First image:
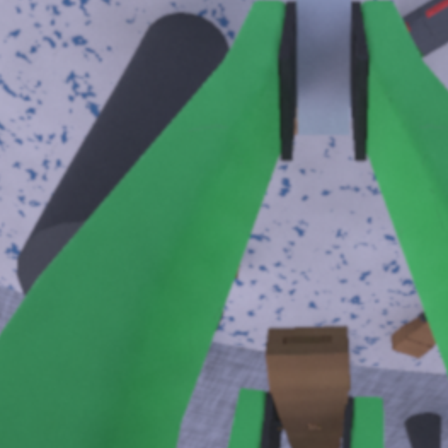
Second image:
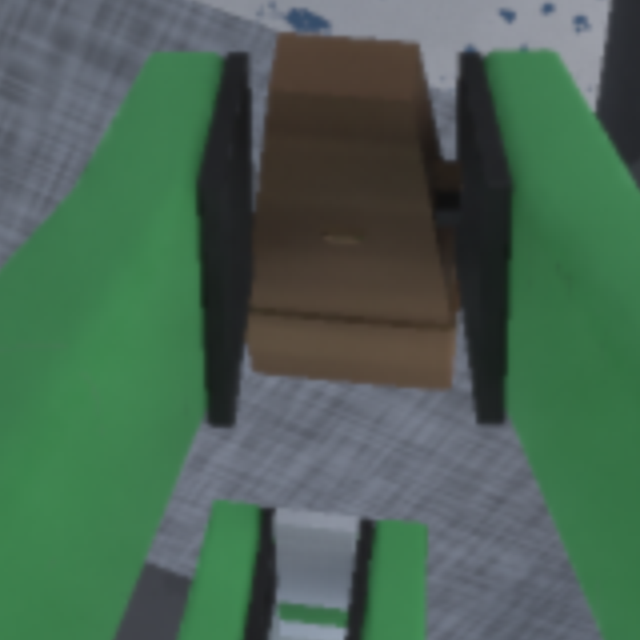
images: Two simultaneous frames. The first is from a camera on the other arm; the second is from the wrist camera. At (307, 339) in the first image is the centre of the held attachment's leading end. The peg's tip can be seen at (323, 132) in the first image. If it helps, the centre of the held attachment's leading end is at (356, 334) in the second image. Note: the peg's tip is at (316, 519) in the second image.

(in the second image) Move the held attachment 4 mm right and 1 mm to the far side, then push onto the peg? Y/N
No. That move goes the wrong way. Tilt the held attachment's back end 3° right, pivoting on its leading end. Move the held attachment 4 mm left and 1 mm to the far side. Then push it straight on.
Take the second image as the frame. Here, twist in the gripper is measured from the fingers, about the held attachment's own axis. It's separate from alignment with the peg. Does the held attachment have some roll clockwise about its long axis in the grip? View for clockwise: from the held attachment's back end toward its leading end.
yes
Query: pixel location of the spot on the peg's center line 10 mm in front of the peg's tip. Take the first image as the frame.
(323, 176)
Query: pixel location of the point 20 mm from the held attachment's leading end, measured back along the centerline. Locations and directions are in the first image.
(312, 398)
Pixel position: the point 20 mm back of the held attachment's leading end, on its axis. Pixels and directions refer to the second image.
(351, 228)
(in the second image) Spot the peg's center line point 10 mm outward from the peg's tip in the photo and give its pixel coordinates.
(316, 490)
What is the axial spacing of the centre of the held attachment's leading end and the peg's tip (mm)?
54
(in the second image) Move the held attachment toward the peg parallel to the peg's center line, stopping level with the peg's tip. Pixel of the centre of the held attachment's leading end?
(345, 527)
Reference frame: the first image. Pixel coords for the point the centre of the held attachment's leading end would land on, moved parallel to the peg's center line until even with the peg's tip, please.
(304, 133)
